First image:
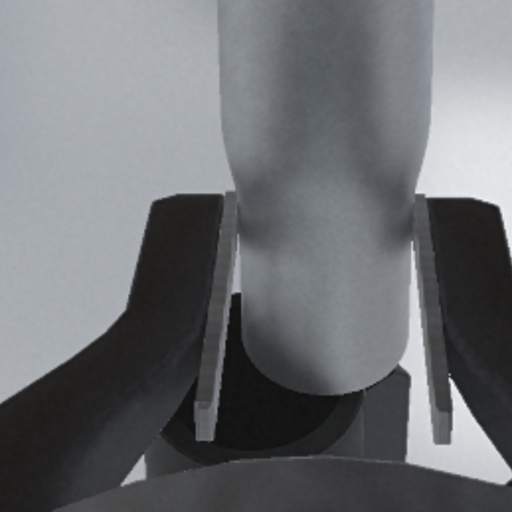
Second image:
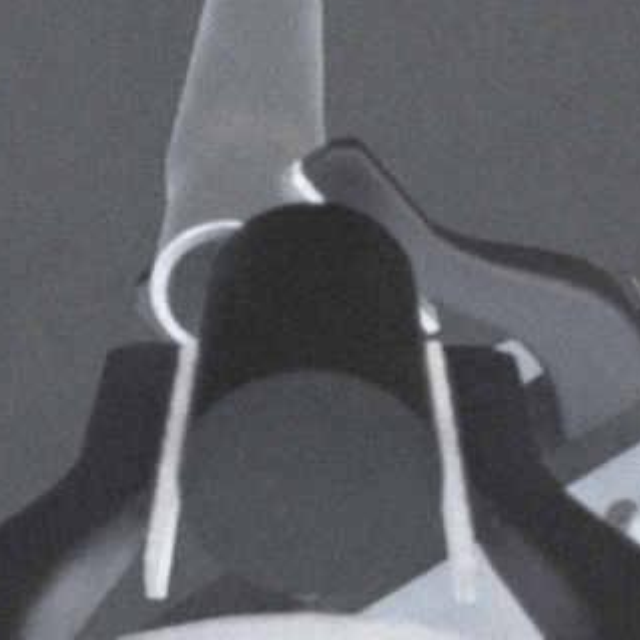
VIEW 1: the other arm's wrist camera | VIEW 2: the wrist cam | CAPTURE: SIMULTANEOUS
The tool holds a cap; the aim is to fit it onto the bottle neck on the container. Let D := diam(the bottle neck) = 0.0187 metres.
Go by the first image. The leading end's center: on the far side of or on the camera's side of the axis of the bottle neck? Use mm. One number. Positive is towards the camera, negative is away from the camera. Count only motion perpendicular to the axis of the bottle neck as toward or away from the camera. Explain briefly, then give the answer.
The first image: leading end at (254, 371), bottle neck at (325, 330)
The second image: leading end at (311, 293), bottle neck at (231, 294)
Let g be the gap along the axis, d the offset away from the first image's camera, and s the offset to the right in the first image
s ≈ -7.9 mm
In the first image it looks 4.1 mm out along the axis: 0.73 g - 0.68 d - 0.03 s = 4.1
In the second image it looks 9.2 mm across the axis (right is positive): -0.68 d - 0.73 s = 9.2
Solving: g = 0.6 mm, d = -5.0 mm
Answer: 5.0
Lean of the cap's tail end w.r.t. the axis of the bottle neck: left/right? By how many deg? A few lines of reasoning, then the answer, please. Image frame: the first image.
Leading end at (254, 371)
10 mm back along its center line: (254, 441)
If it were straight, that would be at (256, 443)
The difference has a component of 1.9 px left
At about 9.05 px/mm, that's 1.9 / 9.05 = 0.2 mm
Its tail end leans asin(0.2 / 10) = 1° that way, so its leading end points right
Answer: 1° left
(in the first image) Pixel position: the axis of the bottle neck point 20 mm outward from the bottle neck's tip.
(325, 468)
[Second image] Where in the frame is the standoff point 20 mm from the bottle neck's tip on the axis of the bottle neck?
(217, 418)
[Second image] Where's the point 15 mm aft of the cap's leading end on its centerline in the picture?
(311, 379)
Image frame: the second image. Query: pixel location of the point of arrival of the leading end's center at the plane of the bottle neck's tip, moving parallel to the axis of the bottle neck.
(311, 290)
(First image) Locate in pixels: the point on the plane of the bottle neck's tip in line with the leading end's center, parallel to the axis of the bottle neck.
(254, 367)
